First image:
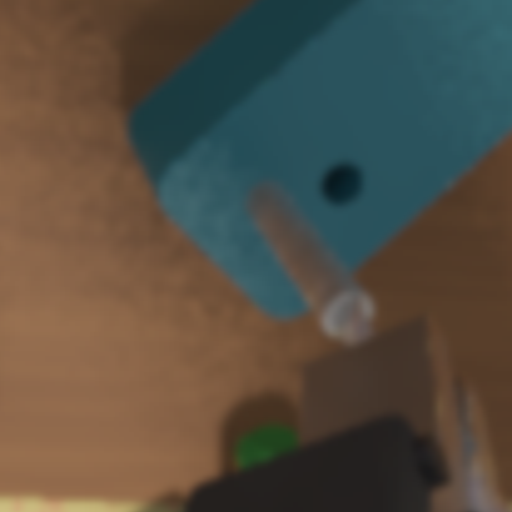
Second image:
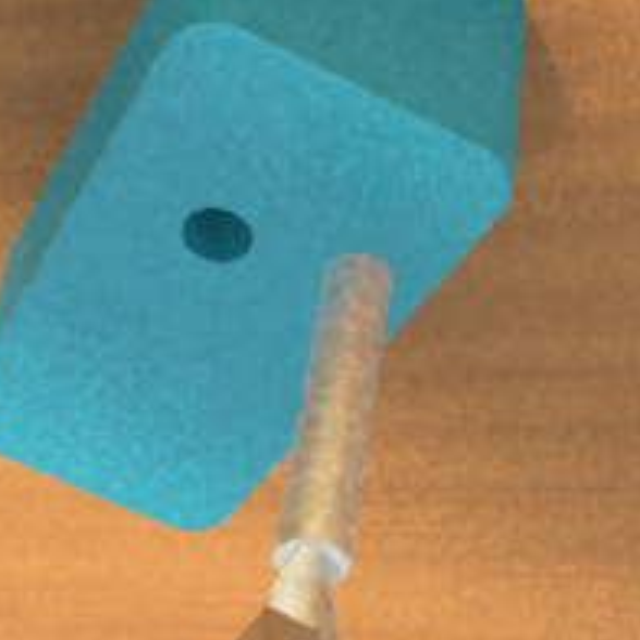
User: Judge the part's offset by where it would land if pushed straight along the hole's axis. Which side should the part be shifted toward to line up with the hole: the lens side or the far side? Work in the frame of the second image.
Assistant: the far side

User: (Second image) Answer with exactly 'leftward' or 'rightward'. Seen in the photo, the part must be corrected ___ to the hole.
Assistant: leftward
